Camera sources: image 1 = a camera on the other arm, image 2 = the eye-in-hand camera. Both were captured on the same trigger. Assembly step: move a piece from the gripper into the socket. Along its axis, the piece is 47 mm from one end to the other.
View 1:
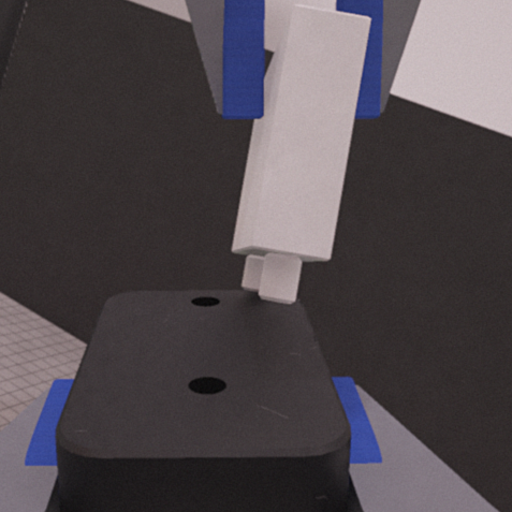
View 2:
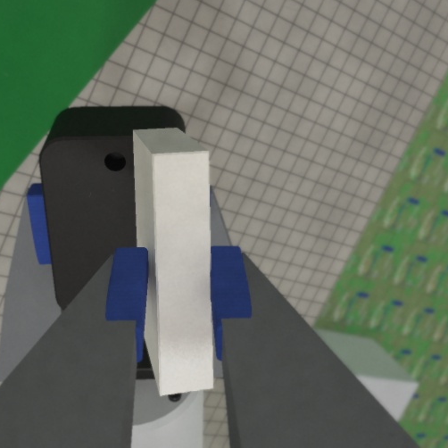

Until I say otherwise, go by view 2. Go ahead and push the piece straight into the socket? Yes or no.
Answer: No. Swing the piece's rear end 8 deg left and 18 deg to the far side, pivoting on its leading end. Shift the piece 10.6 mm left and 6.1 mm to the far side. Then slide it straight in.
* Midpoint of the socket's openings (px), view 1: [206, 337]
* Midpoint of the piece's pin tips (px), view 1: [264, 295]
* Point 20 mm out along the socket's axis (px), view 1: [205, 235]
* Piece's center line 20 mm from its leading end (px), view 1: [281, 193]
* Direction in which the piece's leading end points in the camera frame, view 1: [-0.17, 0.98, -0.02]
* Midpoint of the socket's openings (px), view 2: [118, 218]
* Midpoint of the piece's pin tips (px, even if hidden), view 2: [154, 217]
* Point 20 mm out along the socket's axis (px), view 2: [112, 258]
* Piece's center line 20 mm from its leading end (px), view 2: [164, 238]
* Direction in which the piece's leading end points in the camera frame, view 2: [-0.20, -0.13, 0.97]
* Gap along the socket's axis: 6.7 mm
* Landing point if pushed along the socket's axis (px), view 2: [154, 204]
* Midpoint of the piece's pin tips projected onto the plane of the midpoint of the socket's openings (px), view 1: [263, 327]
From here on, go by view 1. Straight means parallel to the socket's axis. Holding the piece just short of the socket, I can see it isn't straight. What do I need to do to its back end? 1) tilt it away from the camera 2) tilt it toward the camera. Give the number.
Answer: 2
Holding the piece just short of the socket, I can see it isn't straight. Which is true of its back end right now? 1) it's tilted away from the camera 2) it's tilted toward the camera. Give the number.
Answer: 1
